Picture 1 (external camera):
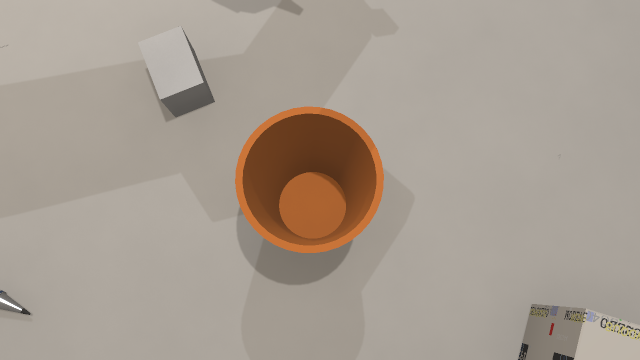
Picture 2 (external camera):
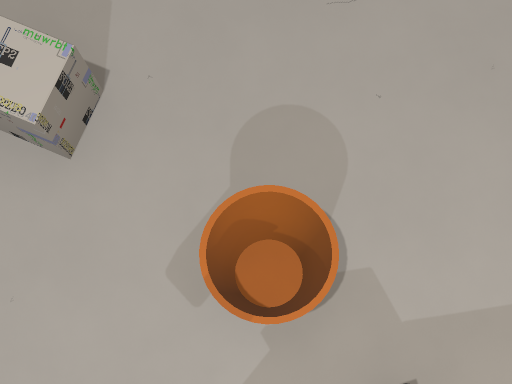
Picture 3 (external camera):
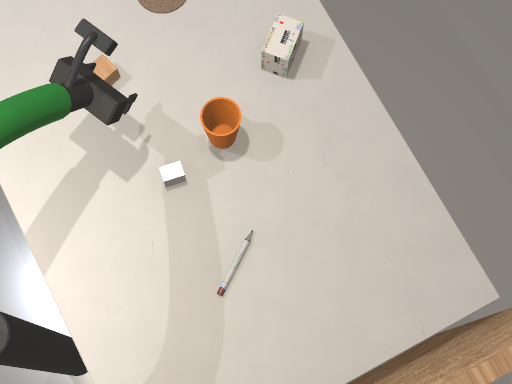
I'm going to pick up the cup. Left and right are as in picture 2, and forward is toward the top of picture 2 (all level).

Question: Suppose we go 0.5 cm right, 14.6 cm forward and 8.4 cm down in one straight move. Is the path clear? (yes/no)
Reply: no
